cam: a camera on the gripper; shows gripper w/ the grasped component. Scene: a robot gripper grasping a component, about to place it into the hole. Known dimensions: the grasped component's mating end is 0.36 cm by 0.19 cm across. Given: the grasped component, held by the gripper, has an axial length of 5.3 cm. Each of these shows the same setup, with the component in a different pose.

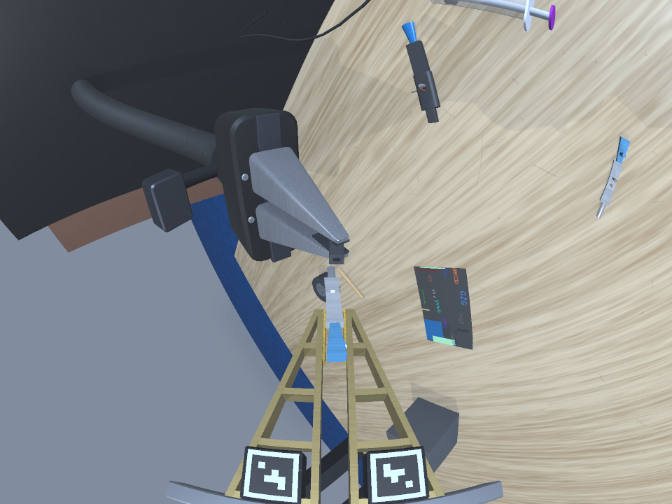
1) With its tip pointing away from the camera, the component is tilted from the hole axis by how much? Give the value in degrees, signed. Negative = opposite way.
+2
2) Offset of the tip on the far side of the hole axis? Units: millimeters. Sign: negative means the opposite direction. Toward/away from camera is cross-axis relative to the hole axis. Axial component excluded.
+4.6
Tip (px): [331, 267]
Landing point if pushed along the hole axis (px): [331, 267]
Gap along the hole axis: 0.2 mm

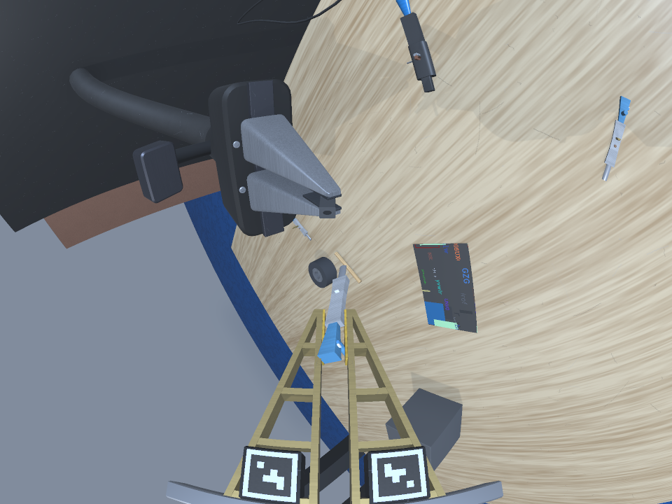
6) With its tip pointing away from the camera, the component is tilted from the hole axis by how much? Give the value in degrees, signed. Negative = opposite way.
+1
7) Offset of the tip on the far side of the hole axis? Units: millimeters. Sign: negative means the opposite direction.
+27.6
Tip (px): [343, 266]
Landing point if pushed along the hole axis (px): [343, 263]
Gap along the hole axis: 2.9 mm

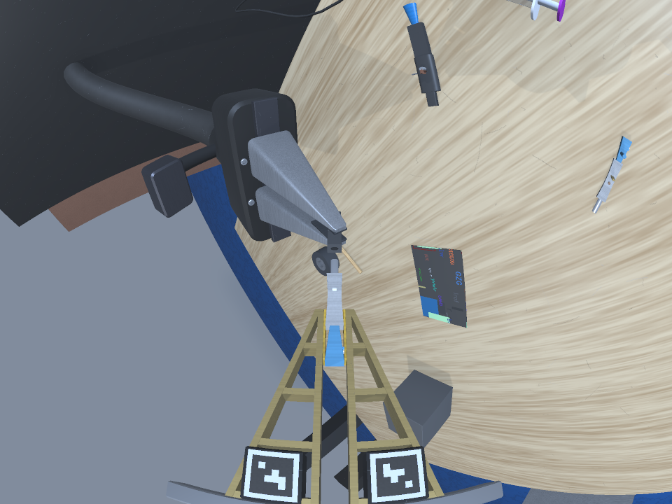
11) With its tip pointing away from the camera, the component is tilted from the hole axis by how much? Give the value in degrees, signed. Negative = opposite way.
0
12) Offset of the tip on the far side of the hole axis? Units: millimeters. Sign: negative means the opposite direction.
0.0
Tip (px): [334, 260]
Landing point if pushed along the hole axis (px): [334, 248]
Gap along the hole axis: 8.4 mm

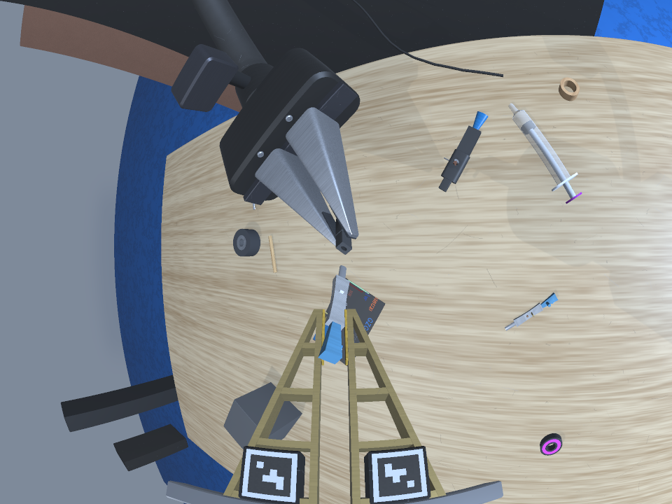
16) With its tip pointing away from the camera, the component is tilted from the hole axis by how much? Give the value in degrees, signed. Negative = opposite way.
+5
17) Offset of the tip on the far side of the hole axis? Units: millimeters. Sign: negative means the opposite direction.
-0.7
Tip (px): [343, 267]
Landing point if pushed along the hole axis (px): [342, 247]
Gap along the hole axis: 16.0 mm

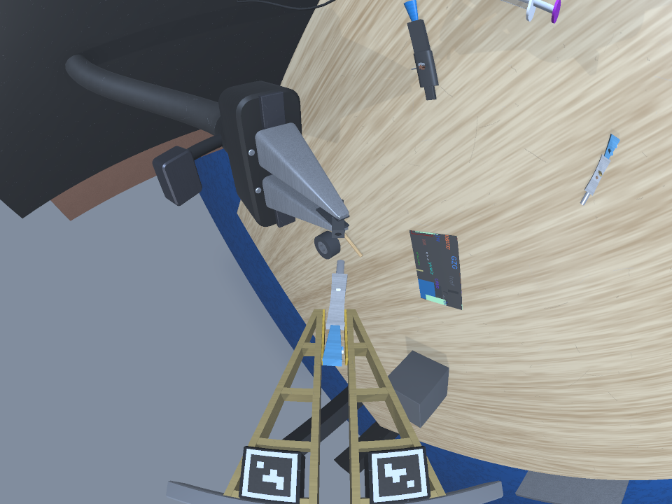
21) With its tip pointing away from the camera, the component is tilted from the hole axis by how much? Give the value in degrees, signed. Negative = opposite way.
+5
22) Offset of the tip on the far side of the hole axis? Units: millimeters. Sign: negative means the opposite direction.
-3.8
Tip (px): [340, 261]
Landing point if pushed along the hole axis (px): [340, 228]
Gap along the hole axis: 23.7 mm

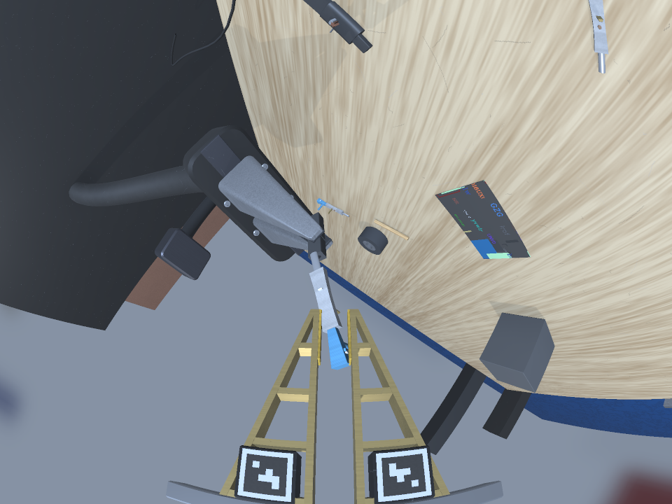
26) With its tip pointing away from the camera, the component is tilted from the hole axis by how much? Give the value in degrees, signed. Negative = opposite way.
-8
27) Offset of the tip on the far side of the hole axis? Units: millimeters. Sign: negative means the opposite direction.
-3.7
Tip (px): [313, 253]
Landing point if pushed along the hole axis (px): [313, 252]
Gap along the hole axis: 0.9 mm

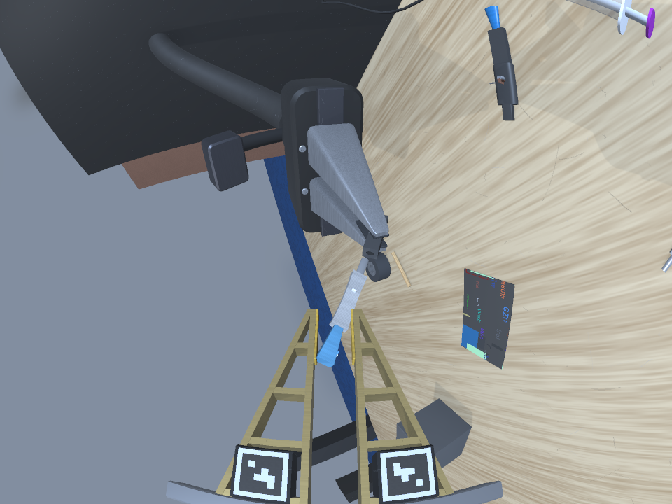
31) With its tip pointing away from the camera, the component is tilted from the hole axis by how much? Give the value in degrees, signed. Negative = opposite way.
-6
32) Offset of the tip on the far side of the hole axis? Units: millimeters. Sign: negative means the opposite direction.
+4.1
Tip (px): [365, 259]
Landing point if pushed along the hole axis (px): [365, 258]
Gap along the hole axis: 0.2 mm

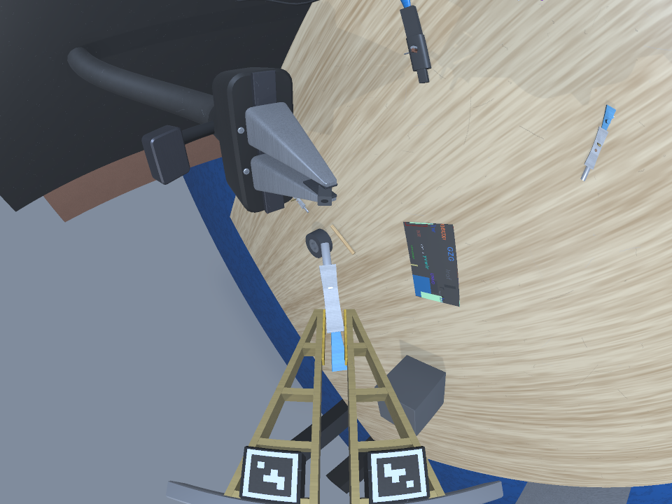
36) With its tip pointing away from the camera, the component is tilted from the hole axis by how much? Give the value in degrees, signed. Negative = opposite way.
-29
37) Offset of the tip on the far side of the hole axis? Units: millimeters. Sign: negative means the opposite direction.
+2.8
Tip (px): [324, 243]
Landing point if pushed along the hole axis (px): [326, 206]
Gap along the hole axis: 30.0 mm
